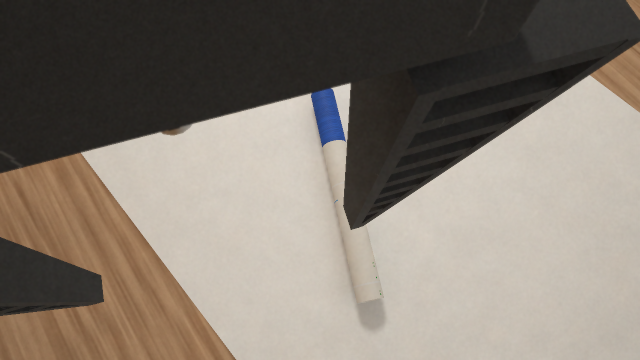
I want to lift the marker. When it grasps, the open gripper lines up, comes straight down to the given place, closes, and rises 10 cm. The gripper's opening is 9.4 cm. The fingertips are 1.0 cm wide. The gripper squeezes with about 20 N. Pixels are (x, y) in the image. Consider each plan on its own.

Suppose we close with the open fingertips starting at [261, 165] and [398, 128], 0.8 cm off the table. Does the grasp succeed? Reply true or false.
true

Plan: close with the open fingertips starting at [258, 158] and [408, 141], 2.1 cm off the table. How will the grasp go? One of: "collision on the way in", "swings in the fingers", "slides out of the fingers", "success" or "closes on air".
closes on air

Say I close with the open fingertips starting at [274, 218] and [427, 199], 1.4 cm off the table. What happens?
It slips out of the fingers as they lift.

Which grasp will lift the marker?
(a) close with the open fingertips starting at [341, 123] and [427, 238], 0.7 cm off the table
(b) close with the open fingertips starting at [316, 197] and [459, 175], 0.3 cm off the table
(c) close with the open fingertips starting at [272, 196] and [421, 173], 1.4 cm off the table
(b)

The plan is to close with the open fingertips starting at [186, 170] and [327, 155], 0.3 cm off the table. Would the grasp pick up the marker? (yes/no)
no
